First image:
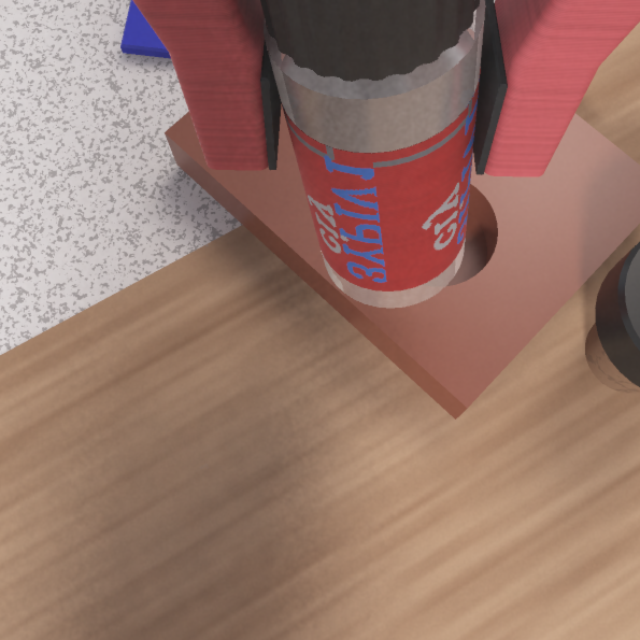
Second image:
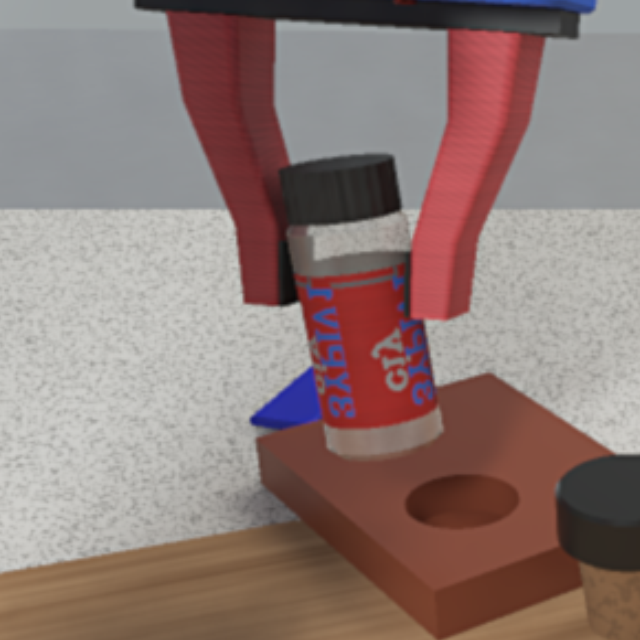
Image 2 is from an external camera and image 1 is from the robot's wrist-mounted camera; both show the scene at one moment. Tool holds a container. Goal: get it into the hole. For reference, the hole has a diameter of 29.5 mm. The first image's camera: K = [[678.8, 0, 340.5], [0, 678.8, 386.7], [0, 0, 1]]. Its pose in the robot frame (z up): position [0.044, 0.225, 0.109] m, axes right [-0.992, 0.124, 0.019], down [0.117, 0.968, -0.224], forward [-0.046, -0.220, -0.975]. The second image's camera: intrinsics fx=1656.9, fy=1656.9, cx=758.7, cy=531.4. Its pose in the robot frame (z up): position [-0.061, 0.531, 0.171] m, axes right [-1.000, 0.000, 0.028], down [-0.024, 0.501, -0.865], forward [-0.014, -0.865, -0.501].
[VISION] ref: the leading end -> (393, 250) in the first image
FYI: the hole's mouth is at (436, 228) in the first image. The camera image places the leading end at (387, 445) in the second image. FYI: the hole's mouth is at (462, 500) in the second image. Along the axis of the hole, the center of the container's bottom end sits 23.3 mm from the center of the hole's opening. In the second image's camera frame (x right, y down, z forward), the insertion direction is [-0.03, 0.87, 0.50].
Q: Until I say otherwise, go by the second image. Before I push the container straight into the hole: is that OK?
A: Not yet. Swing the container's top 5° to the right and 11° nearer to the camera, pivoting on its leading end. Shift the container 17.4 mm to the right and 11.2 mm further from the camera. Then guide it straight in.

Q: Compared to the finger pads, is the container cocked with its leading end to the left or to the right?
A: right
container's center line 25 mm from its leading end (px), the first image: (386, 167)
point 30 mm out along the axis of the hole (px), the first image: (460, 159)
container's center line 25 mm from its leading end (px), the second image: (369, 345)
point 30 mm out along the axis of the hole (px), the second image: (454, 396)
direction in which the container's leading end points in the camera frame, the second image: [0.09, 0.93, 0.35]
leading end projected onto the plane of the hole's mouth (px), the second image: (395, 527)
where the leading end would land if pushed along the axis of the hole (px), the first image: (383, 292)

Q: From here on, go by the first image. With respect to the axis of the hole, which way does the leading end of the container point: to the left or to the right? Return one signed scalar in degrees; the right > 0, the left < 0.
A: 10

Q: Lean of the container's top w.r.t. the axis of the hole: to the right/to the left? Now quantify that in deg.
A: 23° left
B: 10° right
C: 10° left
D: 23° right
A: C

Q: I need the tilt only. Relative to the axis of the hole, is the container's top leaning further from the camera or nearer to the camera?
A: further

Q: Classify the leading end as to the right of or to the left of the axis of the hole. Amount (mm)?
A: 7.6 mm left
